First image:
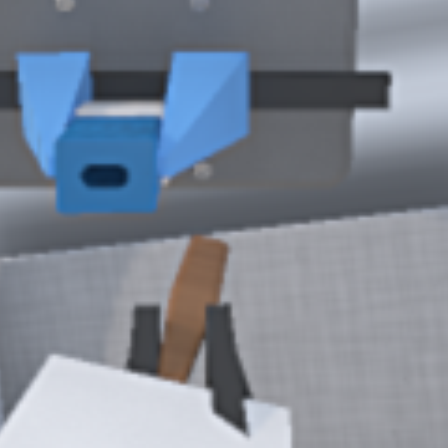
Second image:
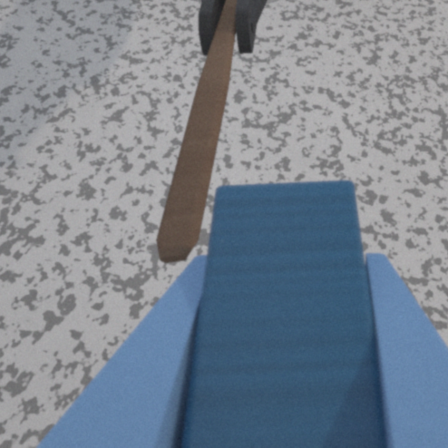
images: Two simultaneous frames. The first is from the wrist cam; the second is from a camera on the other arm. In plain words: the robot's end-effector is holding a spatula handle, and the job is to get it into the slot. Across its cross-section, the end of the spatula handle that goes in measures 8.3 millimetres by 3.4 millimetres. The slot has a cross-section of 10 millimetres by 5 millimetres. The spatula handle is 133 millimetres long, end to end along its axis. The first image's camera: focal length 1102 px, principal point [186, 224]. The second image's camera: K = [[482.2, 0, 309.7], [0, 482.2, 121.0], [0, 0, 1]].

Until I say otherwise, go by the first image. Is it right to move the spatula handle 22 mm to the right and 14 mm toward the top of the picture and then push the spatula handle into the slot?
Not yet. That move goes the wrong way. Swing the spatula handle's rear end 3° to the right and 3° toward the bottom of the picture, pivoting on its leading end. Roll it 13° anticlockwise, as seen from its rear end. Shift the spatula handle 22 mm to the left and 14 mm toward the top of the picture. Then slide it straight in.
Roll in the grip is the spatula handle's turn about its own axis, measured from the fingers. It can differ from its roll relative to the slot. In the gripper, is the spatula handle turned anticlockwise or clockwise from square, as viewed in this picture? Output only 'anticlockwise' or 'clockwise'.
clockwise
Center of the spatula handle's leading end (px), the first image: [210, 242]
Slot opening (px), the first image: [105, 176]
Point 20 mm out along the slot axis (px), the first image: [95, 195]
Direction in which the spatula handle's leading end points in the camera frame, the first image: [0.08, -0.18, 0.98]
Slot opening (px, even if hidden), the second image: [287, 212]
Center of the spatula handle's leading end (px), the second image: [172, 259]
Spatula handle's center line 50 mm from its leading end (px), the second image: [215, 77]
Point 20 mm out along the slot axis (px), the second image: [286, 125]
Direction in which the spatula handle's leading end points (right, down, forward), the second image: [-0.01, 0.72, -0.70]
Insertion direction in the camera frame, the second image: [0.04, 0.68, -0.73]
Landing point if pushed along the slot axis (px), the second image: [171, 264]
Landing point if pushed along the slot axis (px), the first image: [210, 241]
